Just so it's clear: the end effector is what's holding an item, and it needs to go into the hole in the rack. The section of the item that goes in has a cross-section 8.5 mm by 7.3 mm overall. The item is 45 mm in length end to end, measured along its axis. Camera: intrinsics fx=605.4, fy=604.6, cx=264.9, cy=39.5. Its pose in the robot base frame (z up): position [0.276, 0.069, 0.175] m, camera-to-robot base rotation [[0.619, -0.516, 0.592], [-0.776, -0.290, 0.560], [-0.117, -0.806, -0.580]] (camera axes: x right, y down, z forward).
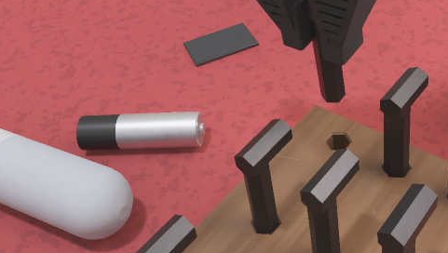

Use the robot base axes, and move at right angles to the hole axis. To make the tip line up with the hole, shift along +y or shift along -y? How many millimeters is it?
1 mm -y
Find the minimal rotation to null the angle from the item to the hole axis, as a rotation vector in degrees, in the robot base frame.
[0, 5, 0]
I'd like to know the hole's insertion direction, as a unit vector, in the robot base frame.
[0.00, 0.00, -1.00]
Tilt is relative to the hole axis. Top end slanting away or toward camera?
toward
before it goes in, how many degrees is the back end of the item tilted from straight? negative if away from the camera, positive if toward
+4°
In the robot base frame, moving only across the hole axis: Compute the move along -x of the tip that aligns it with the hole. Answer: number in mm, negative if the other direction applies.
0
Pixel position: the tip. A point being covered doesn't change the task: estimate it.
[333, 96]
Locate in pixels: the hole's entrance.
[338, 141]
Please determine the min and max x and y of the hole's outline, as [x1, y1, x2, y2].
[326, 133, 349, 148]
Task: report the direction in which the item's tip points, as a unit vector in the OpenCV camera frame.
[0.17, 0.75, 0.63]
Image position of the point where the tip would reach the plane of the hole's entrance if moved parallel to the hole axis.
[336, 140]
